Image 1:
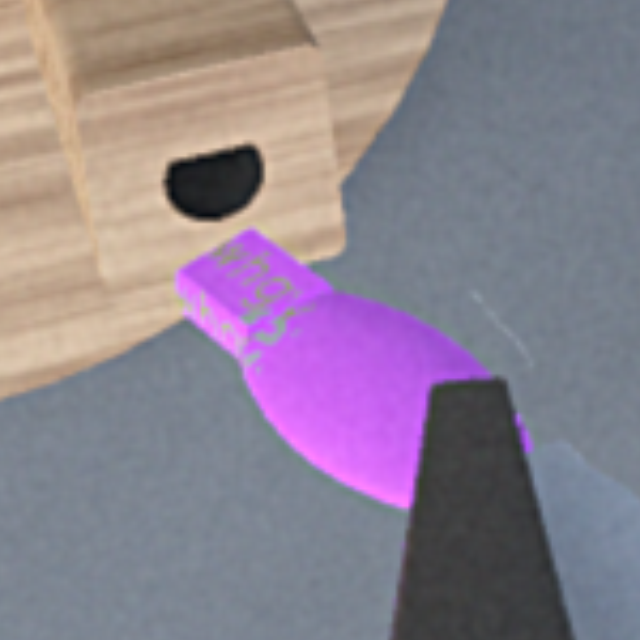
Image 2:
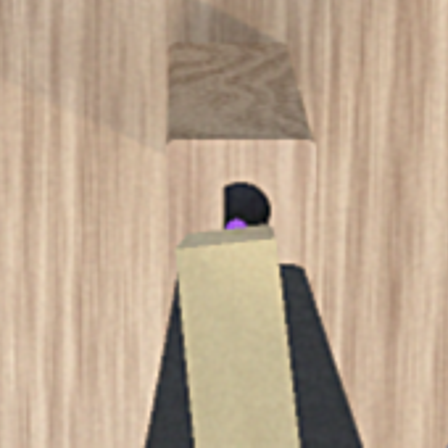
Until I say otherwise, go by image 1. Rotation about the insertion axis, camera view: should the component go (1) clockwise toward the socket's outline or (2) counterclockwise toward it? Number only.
1

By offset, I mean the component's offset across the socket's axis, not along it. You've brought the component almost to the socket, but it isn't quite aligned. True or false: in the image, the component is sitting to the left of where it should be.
True

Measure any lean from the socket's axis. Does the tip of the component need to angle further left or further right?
Further right
